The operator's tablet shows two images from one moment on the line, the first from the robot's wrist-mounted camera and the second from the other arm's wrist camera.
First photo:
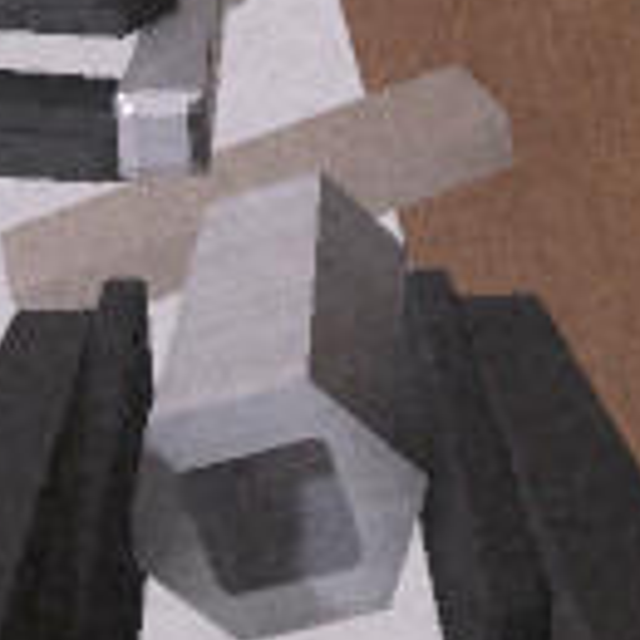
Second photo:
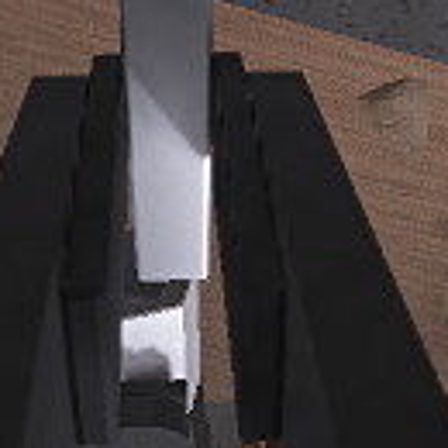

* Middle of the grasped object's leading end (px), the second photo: [137, 270]
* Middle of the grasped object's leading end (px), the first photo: [295, 276]
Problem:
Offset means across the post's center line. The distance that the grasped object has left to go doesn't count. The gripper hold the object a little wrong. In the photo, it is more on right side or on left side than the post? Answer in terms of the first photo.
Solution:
Right side
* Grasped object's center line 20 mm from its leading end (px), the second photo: [145, 362]
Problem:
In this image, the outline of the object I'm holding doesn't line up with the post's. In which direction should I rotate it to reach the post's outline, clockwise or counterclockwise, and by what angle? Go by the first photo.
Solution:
Clockwise, 16.2°.
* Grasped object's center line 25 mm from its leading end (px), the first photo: [275, 493]
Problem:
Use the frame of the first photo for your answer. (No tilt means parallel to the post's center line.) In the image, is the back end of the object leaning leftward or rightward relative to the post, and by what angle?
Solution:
Leftward, 3.7°
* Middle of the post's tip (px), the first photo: [161, 140]
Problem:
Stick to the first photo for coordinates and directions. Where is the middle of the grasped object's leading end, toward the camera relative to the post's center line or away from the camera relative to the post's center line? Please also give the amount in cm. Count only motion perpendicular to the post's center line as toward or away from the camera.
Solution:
Away, 0.3 cm
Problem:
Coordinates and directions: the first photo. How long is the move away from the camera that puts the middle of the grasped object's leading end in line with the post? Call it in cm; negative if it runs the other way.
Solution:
-0.3
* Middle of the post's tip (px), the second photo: [172, 258]
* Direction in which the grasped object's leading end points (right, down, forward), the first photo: [-0.02, -0.32, 0.95]
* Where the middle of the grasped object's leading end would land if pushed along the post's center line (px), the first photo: [289, 189]
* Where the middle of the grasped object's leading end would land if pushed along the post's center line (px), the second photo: [130, 185]
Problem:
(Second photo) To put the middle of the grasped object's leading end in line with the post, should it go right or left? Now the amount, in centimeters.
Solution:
Right, 0.4 cm
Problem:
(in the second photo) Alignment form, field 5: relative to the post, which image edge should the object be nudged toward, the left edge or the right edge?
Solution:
Right edge
